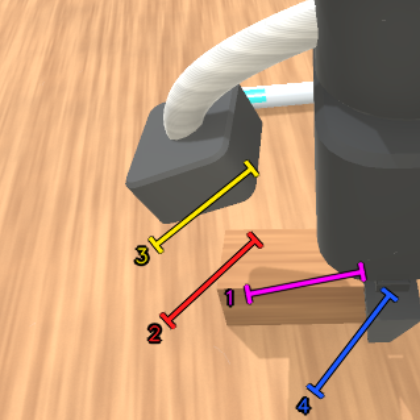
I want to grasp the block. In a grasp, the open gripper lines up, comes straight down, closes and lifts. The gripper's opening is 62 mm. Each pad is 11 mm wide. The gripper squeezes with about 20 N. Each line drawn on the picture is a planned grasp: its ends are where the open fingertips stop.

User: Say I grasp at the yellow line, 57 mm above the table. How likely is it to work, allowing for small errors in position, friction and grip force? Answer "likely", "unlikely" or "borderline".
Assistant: unlikely
